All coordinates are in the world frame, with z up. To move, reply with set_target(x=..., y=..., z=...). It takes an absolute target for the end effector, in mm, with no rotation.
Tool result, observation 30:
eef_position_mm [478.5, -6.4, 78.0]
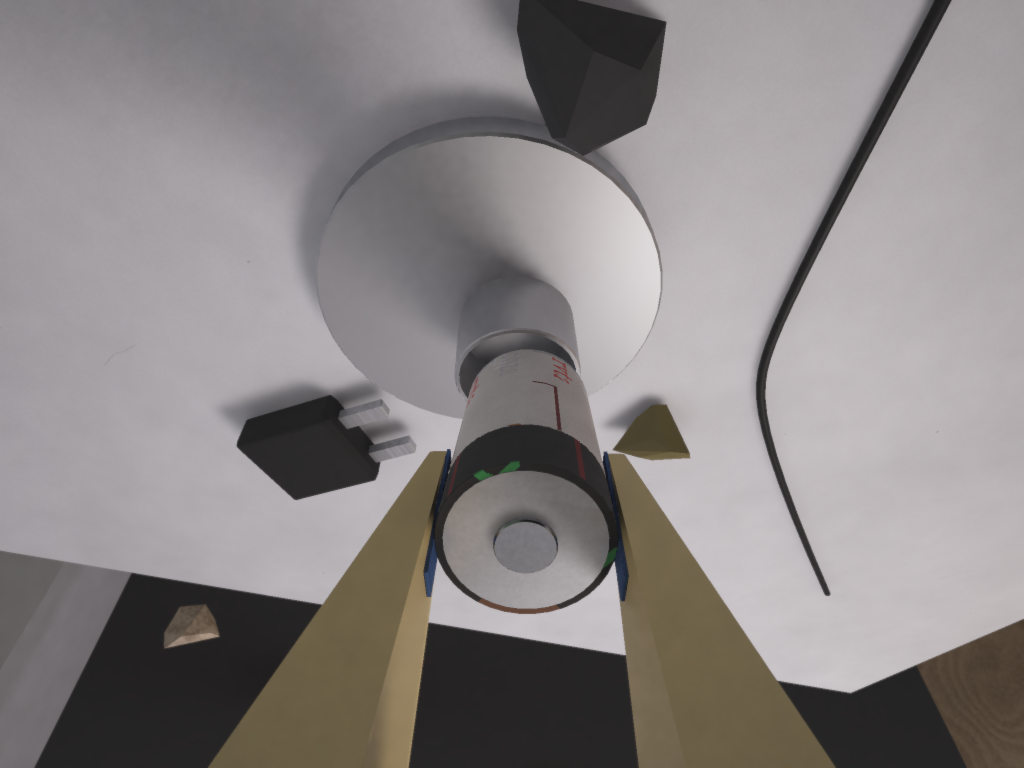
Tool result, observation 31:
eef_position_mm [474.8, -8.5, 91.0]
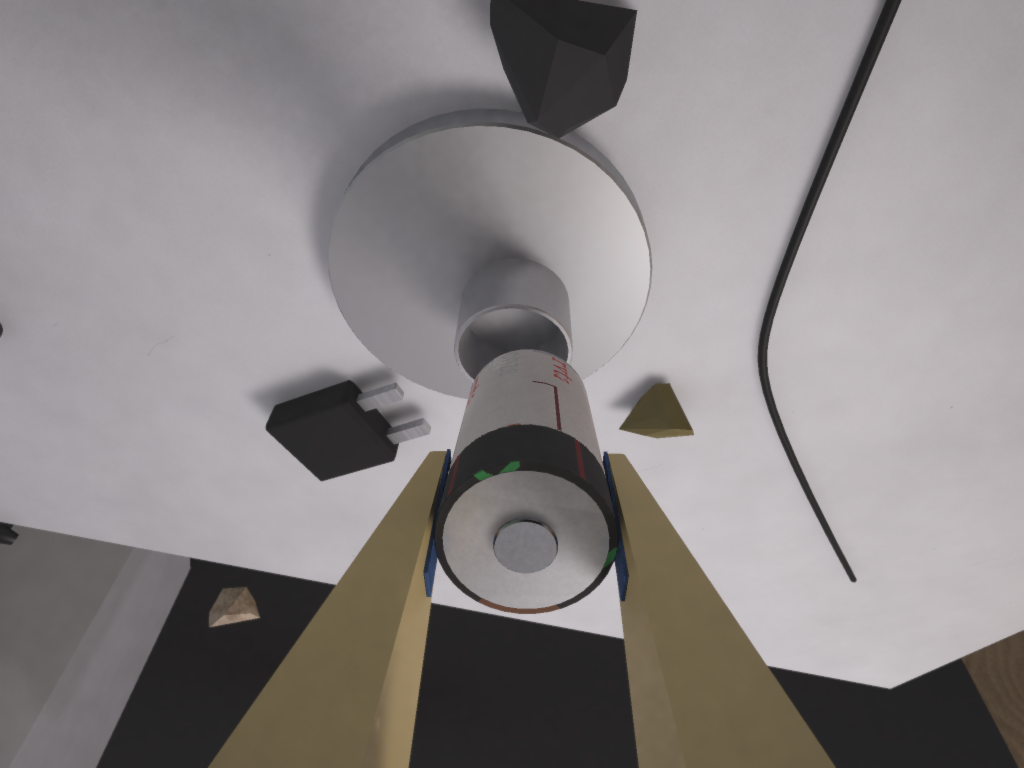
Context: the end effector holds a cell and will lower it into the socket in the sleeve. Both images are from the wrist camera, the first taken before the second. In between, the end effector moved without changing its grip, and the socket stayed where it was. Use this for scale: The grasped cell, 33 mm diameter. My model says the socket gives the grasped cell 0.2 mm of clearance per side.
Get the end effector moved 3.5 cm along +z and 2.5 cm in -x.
set_target(x=449.8, y=-8.5, z=126.0)

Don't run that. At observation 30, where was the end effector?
[478.5, -6.4, 78.0]

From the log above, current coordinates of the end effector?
[474.8, -8.5, 91.0]
